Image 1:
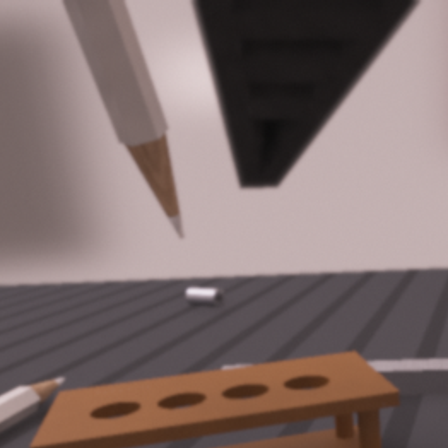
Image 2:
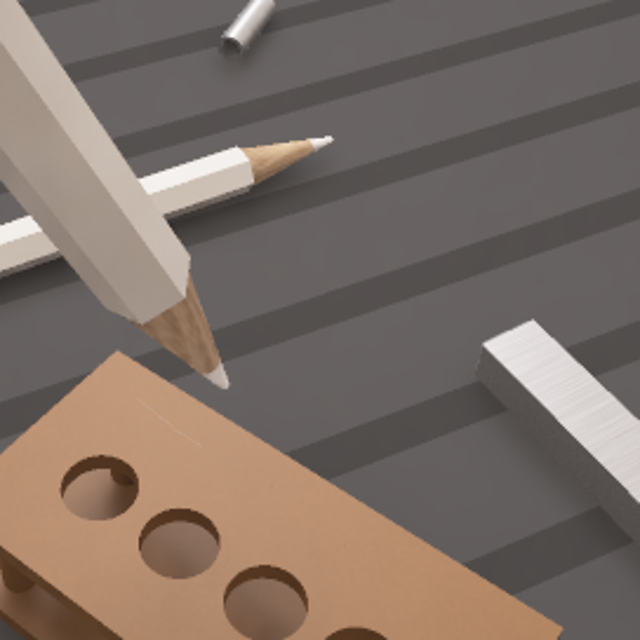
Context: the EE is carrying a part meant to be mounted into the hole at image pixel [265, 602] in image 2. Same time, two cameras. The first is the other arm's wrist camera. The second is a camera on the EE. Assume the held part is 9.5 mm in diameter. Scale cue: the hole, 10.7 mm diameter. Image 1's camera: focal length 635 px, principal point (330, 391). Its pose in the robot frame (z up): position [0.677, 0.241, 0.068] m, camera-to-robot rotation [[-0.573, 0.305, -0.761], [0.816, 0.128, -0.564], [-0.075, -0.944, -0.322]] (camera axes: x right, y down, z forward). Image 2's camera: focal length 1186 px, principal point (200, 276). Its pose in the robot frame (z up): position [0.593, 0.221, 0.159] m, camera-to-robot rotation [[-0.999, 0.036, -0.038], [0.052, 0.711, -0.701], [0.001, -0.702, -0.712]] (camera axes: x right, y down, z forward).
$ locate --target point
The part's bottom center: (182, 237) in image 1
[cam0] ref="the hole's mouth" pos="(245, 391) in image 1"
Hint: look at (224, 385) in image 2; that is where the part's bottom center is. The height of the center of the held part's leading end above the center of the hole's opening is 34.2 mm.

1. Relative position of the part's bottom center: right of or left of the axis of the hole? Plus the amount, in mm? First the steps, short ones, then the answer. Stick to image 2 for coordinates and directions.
Bottom at (224, 385), hole at (265, 602)
Gap along the axis ≈ 34.2 mm
Pushed straight in, it lands at (220, 552)
Its miss has a component of 47.6 px left
Scale that way ≈ 7.86 px/mm
Offset = 47.6 / 7.86 = 6.1 mm
=> 6.1 mm left

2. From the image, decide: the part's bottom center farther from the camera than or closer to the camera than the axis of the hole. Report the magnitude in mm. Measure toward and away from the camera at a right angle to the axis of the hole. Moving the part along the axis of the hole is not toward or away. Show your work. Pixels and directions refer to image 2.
Image 2: bottom at (224, 385), hole at (265, 602)
Image 1: bottom at (182, 237), hole at (245, 391)
Let g be the gap along the axis, d the offset away from image 2's camera, and s the offset to the right in image 2
s ≈ -6.1 mm
In image 2 it looks 22.4 mm out along the axis: 0.49 g + 0.87 d + 0.03 s = 22.4
In image 1 it looks 32.9 mm out along the axis: 0.95 g + 0.24 d + 0.19 s = 32.9
Solving: g = 34.2 mm, d = 6.7 mm
=> 6.7 mm farther

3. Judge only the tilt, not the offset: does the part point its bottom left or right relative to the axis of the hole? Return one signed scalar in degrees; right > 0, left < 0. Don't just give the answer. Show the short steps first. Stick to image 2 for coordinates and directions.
Bottom at (224, 385)
30 mm back along its center line: (107, 228)
If it were straight, that would be at (230, 176)
The difference has a component of 118.1 px left
At about 11.02 px/mm, that's 118.1 / 11.02 = 10.7 mm
Its tail end leans asin(10.7 / 30) = 21° that way, so its bottom points right
=> 21

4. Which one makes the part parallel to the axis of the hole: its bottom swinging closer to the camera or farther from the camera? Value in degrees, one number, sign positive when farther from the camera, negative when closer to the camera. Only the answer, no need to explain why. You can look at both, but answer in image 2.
-11
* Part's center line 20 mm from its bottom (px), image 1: (146, 140)
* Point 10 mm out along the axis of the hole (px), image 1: (240, 347)
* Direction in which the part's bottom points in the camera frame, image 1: [0.18, 0.74, 0.65]
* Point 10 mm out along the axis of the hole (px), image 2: (269, 560)
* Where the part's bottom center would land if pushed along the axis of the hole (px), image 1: (205, 394)
